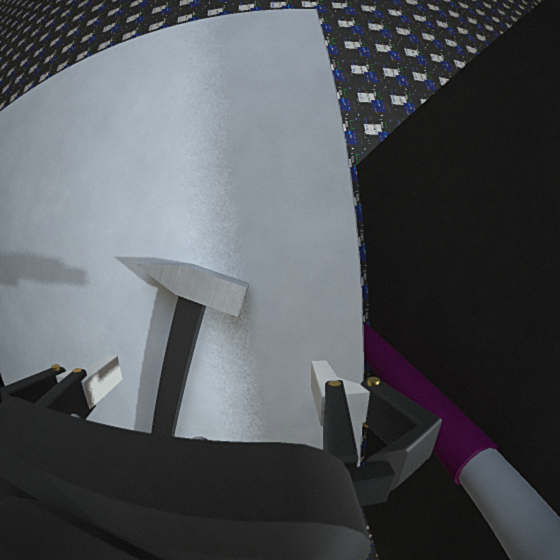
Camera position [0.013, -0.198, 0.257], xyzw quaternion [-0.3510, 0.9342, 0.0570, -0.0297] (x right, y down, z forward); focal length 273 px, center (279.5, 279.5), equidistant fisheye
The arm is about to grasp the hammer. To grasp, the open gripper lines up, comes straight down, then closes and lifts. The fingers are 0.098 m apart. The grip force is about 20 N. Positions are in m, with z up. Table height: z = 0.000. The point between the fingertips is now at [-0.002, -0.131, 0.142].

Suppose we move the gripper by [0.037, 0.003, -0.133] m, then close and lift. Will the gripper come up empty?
No.

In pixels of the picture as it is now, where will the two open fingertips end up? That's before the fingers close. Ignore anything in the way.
[161, 287] and [261, 285]
